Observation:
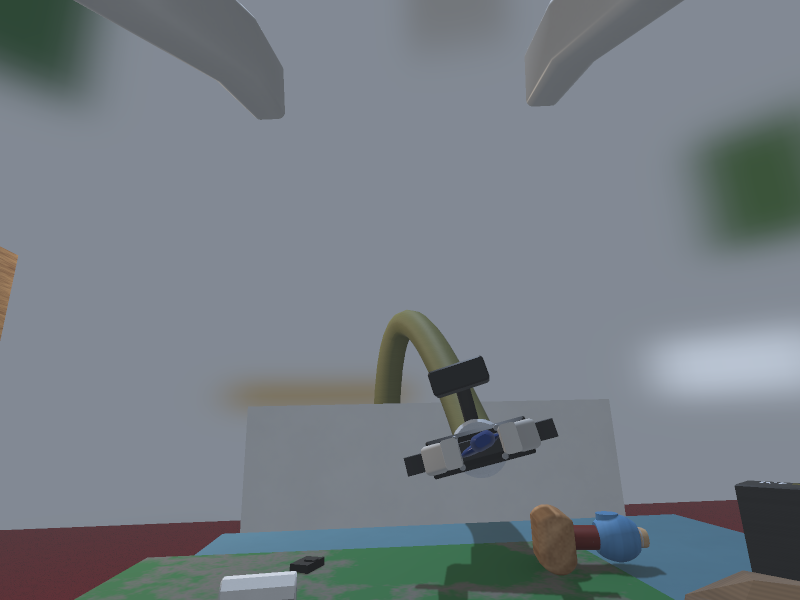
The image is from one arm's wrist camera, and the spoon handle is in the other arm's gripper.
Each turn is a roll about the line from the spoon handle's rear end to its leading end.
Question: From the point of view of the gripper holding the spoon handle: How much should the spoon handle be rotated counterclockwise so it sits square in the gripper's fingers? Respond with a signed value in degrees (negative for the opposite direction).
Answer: 14
